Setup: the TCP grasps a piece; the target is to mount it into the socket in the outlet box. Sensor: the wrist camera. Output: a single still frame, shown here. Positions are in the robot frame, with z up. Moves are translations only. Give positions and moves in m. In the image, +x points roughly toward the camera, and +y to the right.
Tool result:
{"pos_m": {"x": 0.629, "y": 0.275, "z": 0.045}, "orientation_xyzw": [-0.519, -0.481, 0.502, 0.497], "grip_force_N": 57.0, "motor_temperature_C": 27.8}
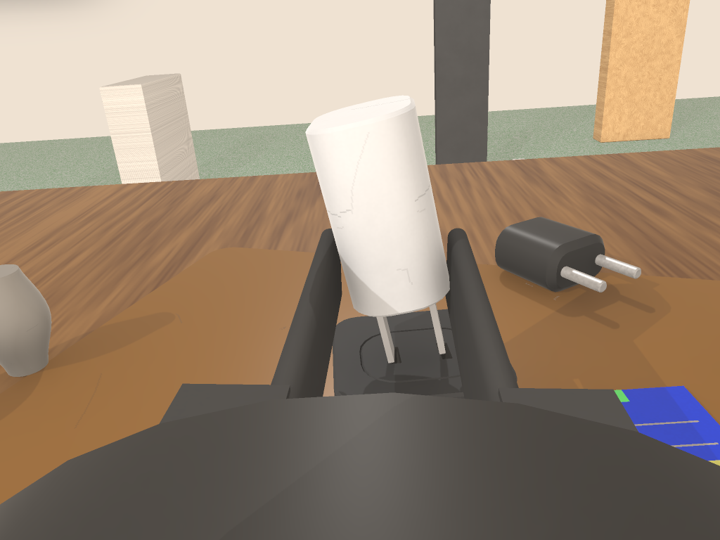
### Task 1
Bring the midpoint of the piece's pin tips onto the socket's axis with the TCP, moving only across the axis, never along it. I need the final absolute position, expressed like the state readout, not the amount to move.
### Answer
{"x": 0.627, "y": 0.276, "z": 0.045}
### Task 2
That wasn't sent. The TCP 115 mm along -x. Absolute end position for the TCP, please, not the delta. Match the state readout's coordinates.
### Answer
{"x": 0.514, "y": 0.275, "z": 0.045}
